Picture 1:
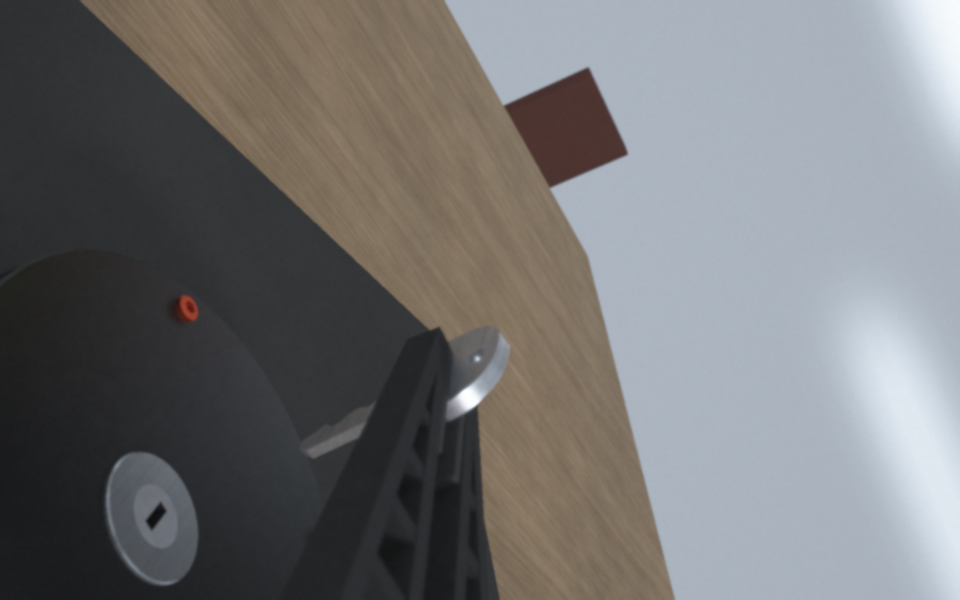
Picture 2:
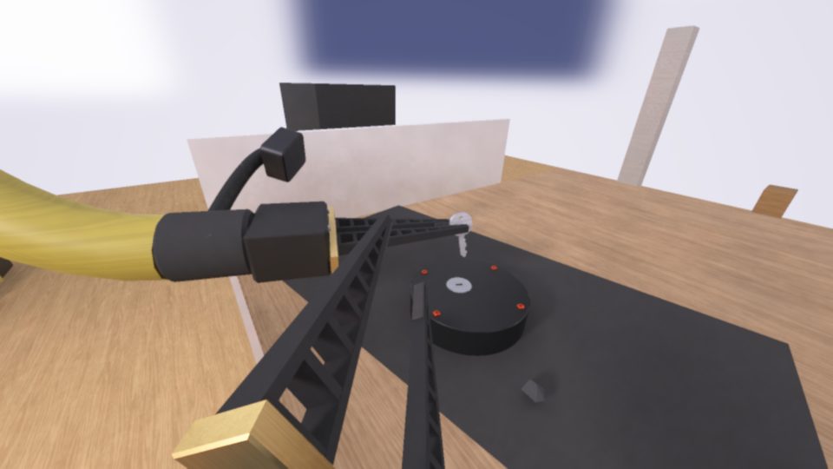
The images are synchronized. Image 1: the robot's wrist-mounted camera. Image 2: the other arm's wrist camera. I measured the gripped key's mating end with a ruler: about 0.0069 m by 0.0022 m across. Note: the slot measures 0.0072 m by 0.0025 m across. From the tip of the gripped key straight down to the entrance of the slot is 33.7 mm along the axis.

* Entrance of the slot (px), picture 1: [156, 516]
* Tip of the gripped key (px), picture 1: [304, 448]
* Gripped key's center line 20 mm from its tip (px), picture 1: [384, 409]
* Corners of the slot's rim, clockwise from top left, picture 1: [160, 501], [167, 511], [151, 531], [144, 520]
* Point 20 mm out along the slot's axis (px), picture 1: [241, 483]
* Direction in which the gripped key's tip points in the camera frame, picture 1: [-0.81, 0.41, 0.42]
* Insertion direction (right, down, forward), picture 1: [-0.90, 0.36, 0.24]
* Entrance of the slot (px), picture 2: [459, 284]
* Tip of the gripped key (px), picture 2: [464, 256]
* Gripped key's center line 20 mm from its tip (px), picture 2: [462, 238]
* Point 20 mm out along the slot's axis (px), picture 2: [460, 268]
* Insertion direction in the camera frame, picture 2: [-0.02, 0.89, 0.45]
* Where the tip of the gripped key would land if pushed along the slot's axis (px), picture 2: [461, 283]
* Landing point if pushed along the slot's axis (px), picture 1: [159, 503]
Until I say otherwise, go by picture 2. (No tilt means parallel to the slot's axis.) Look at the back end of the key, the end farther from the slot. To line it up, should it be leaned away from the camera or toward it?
Toward it
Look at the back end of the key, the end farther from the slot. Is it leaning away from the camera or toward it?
Away
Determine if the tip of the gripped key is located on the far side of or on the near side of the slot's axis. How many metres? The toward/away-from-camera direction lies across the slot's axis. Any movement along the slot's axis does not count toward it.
0.0020 m to the far side
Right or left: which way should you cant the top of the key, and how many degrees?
Right, 11 degrees
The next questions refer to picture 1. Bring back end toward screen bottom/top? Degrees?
Toward screen bottom, 4°
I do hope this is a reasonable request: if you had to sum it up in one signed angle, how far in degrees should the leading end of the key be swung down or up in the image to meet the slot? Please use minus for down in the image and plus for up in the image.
+4°
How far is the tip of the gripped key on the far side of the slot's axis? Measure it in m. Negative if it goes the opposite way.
0.0021
